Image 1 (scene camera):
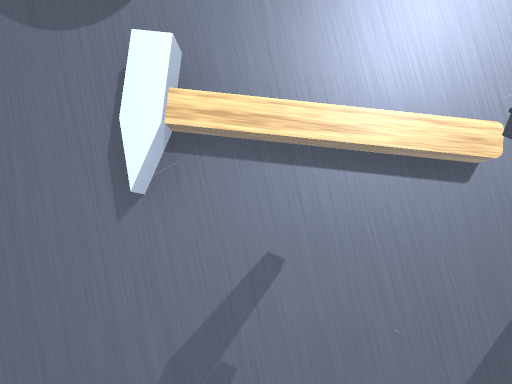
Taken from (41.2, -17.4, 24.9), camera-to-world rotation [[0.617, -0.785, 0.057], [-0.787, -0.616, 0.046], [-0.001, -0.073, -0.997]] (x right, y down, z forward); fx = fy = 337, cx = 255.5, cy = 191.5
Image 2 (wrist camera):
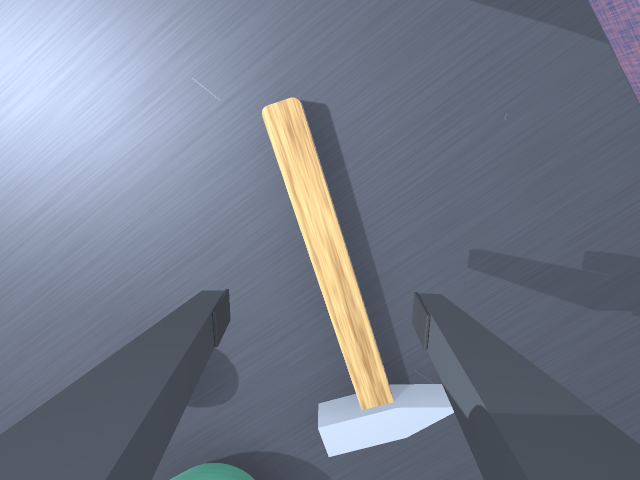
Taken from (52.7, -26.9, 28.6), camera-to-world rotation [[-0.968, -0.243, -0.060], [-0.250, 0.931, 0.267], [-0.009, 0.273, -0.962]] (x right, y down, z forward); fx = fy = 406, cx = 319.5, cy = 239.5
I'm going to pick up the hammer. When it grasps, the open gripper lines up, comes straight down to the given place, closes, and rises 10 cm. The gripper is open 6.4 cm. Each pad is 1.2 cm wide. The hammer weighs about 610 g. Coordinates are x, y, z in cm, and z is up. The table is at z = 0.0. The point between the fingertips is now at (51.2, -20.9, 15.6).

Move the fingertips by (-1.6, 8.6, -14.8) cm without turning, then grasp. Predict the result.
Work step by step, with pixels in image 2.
Open fingertips: (272, 326) and (356, 327)
Their height above the table: 0.8 cm
Way in: a finger hits the hammer at (358, 343).
Answer: A finger hits the hammer on the way in.
